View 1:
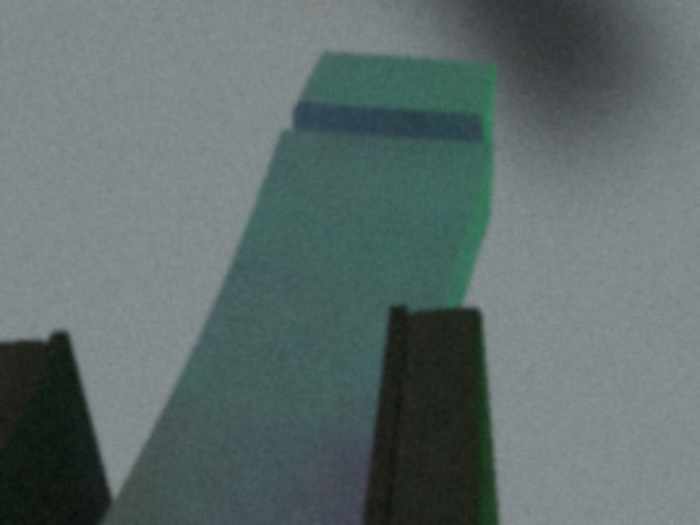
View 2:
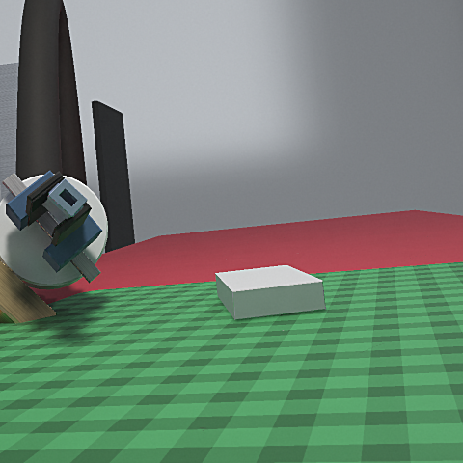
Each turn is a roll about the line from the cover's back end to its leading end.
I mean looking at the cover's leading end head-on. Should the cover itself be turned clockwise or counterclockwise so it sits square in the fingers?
clockwise
